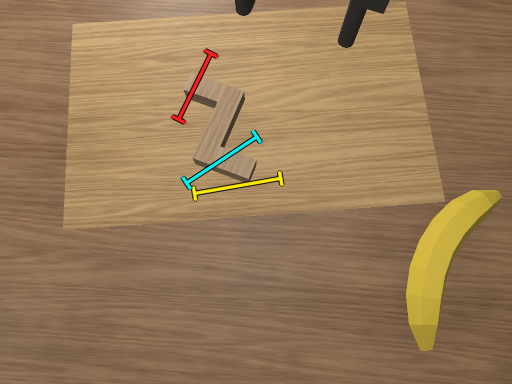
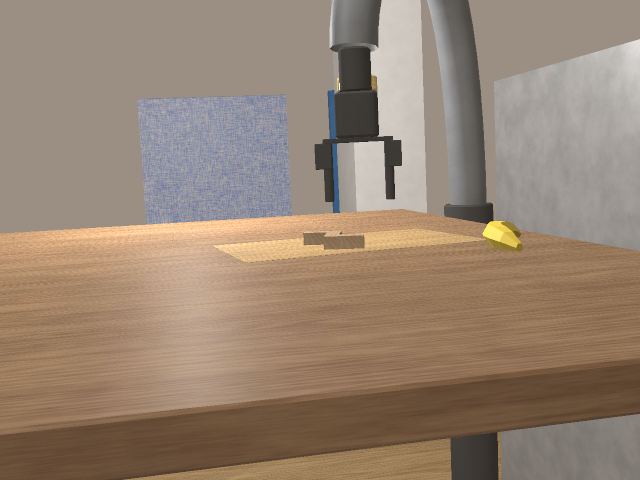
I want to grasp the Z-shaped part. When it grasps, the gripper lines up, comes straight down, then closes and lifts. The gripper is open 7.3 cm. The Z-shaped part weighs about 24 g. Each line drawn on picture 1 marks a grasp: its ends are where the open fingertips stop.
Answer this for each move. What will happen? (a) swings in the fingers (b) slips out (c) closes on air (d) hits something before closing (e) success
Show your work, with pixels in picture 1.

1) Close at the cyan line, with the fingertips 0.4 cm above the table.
Open fingertips: (186, 183) and (256, 136)
Way in: clear.
The fingers overlap it by 1.2 cm from their tips.
Width at the pads: 2.9 cm
Once gripped, the pads press on it about 20° from head-on.
Weight: about 24 g
Center of mass: (219, 127), 2.9 cm horizontally from the middle of where it's gripped
The pads can hold that.
Answer: e
